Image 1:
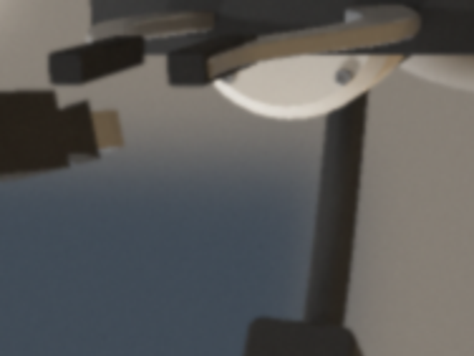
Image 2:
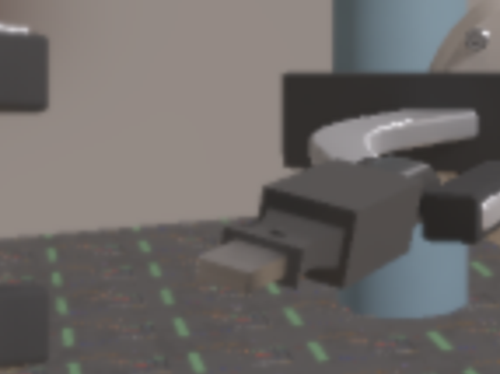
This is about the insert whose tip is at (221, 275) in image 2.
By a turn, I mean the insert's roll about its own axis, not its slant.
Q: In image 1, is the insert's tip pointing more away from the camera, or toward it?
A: away
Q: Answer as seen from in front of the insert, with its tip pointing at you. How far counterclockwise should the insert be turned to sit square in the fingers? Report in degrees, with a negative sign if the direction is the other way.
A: 12
